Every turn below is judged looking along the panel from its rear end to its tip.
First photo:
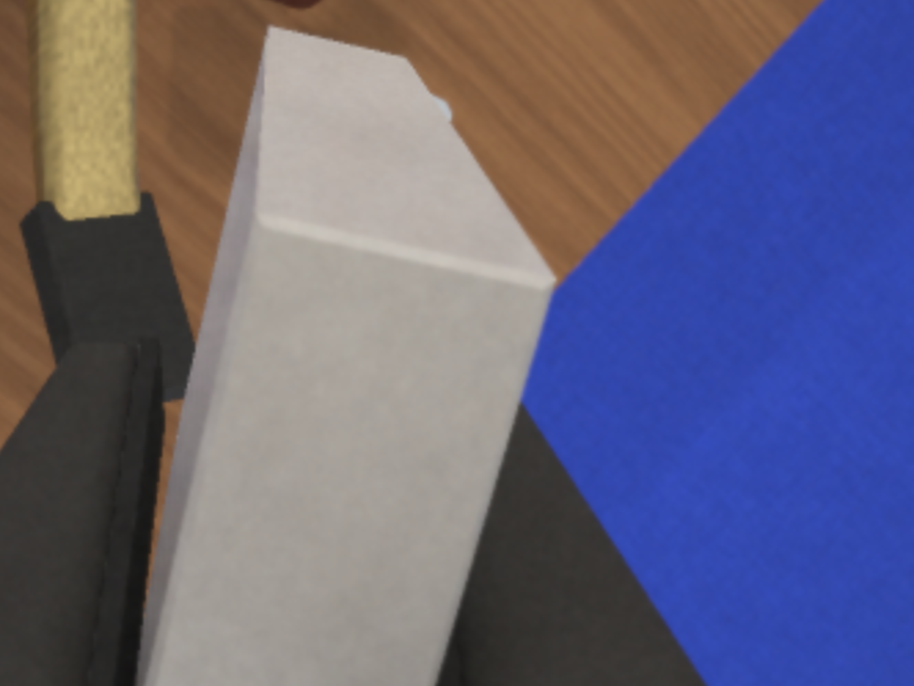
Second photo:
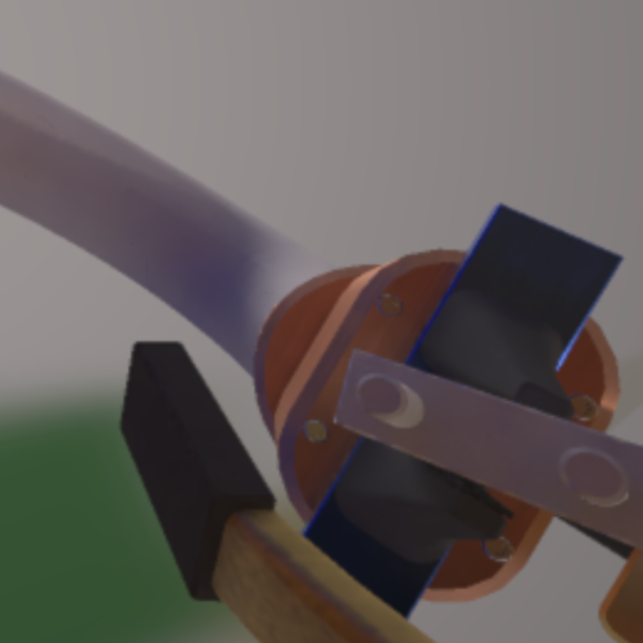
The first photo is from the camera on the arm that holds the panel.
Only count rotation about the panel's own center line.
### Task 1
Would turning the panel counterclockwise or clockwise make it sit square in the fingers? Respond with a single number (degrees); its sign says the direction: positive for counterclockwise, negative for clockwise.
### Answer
13.0
